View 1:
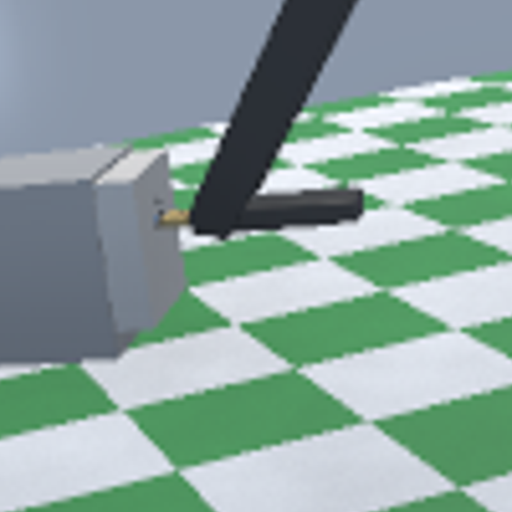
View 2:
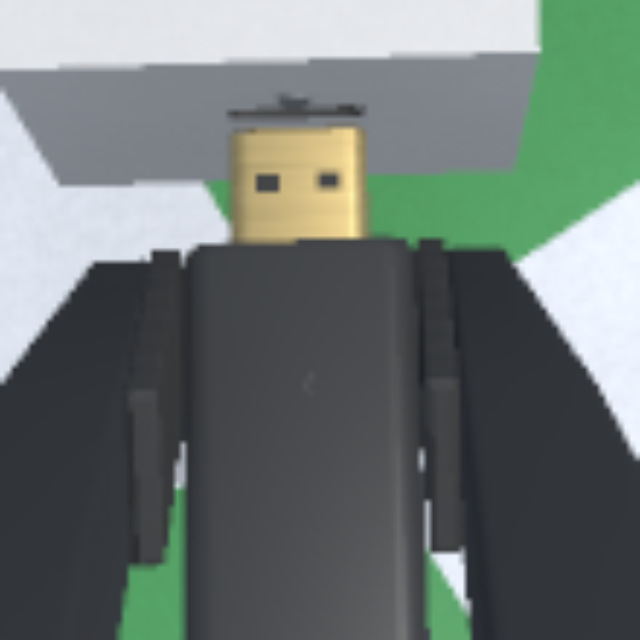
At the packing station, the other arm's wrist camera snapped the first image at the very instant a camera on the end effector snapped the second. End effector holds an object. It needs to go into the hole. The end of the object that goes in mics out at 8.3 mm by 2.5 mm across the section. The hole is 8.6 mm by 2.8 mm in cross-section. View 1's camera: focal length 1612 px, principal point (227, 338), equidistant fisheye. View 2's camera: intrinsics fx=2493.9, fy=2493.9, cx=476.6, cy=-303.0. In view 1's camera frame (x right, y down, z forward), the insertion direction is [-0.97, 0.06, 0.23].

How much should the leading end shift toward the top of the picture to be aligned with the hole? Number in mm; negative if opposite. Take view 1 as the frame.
0.0
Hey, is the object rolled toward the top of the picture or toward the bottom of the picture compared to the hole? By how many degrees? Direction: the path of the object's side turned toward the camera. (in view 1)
Can't tell exactly from this view: probably between 8.0° up and 23.0° down. I'd look again from closer, or from another side.
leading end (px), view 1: (165, 219)
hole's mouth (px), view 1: (160, 220)
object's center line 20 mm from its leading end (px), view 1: (256, 212)
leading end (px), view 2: (297, 131)
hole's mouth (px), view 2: (297, 112)
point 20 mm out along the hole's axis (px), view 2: (302, 455)
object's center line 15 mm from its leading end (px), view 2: (302, 386)
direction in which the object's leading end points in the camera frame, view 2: [-0.05, -0.92, 0.38]
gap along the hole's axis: 1.1 mm
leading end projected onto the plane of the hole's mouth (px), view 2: (297, 112)
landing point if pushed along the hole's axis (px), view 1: (160, 220)
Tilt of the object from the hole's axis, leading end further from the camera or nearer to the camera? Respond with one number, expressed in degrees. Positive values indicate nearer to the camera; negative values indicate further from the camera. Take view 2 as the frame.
0.0
